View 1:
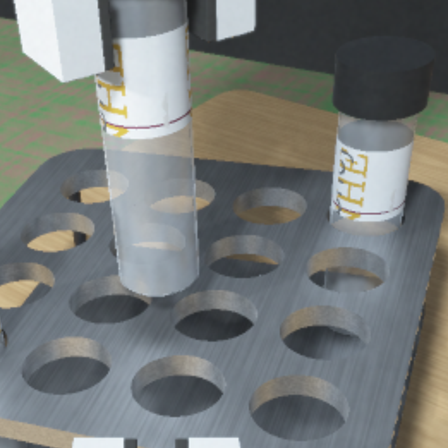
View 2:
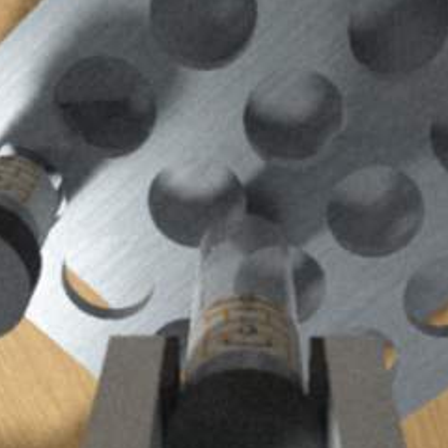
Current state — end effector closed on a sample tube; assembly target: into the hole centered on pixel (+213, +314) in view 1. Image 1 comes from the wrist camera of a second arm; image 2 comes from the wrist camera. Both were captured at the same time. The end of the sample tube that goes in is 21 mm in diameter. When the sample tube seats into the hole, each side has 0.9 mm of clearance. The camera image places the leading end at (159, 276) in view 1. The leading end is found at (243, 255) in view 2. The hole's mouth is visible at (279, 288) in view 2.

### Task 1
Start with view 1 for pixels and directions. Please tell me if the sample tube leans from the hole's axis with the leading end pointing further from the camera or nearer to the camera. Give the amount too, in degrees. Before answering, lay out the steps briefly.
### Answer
Leading end at (159, 276)
50 mm back along its center line: (143, 82)
If it were straight, that would be at (145, 83)
The difference has a component of 1.8 px further from the camera
At about 1.77 px/mm, that's 1.8 / 1.77 = 1.0 mm
Its rear end leans asin(1.0 / 50) = 1° that way, so its leading end points nearer to the camera
Final answer: nearer, 1°
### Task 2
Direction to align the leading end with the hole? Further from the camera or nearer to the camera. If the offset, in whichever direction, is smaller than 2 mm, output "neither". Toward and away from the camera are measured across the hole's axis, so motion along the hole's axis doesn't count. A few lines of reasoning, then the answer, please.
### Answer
View 1: leading end at (159, 276), hole at (213, 314)
View 2: leading end at (243, 255), hole at (279, 288)
Let g be the gap along the axis, d the offset away from view 1's camera, and s the offset to the right in view 1
s ≈ -13.8 mm
In view 1 it looks 10.5 mm out along the axis: 0.81 g + 0.58 d + 0.02 s = 10.5
In view 2 it looks -8.2 mm out along the axis: 0.46 g - 0.74 d + 0.49 s = -8.2
Solving: g = 8.2 mm, d = 7.1 mm
Final answer: nearer
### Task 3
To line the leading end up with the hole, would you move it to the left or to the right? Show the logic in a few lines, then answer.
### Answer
Leading end at (159, 276), hole at (213, 314)
Gap along the axis ≈ 8.2 mm
Pushed straight in, it lands at (161, 302)
Its miss has a component of 51.4 px to the left
Scale that way ≈ 3.74 px/mm
Offset = 51.4 / 3.74 = 13.7 mm
Final answer: right
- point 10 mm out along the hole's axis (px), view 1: (212, 282)
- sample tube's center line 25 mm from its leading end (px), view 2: (244, 304)
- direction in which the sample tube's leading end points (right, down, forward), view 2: [0.00, -0.50, 0.87]
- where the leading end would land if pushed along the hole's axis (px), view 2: (243, 240)
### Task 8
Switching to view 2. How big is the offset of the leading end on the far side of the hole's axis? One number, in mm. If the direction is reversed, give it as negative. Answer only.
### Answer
-13.1
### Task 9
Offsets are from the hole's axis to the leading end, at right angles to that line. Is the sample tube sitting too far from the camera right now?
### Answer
No
